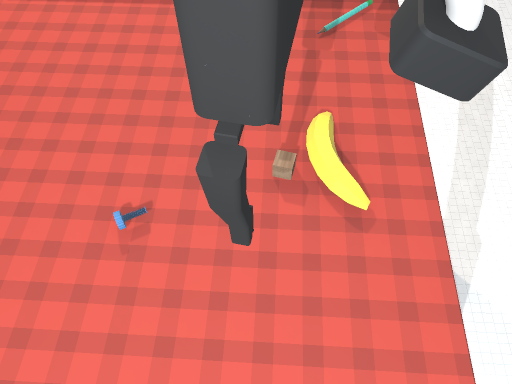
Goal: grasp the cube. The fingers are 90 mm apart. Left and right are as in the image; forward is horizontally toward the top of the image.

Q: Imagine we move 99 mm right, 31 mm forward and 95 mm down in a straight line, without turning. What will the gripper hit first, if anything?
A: Nothing
